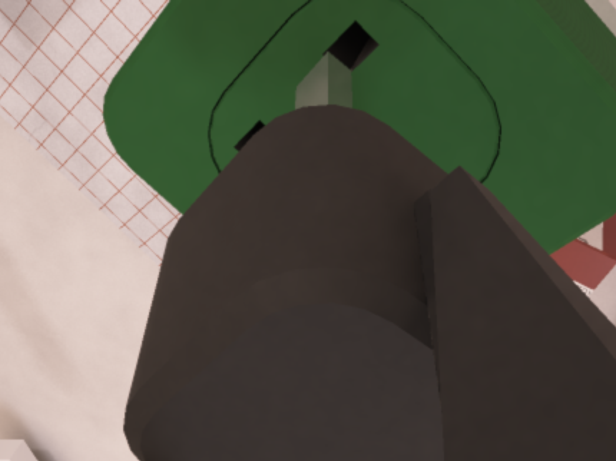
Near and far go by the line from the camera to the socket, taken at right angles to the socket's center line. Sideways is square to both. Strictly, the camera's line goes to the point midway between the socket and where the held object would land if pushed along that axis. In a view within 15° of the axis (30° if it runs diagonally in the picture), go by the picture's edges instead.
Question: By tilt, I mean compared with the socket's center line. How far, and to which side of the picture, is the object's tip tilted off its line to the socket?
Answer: 14° to the left
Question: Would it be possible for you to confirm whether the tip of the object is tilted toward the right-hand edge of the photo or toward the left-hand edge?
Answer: It is tilted toward the left-hand edge.
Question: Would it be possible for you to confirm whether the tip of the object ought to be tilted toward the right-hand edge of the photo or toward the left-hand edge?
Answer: It ought to be tilted toward the right-hand edge.
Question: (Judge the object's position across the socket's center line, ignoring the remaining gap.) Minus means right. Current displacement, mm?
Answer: 0.9 mm
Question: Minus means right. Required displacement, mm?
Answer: -0.9 mm
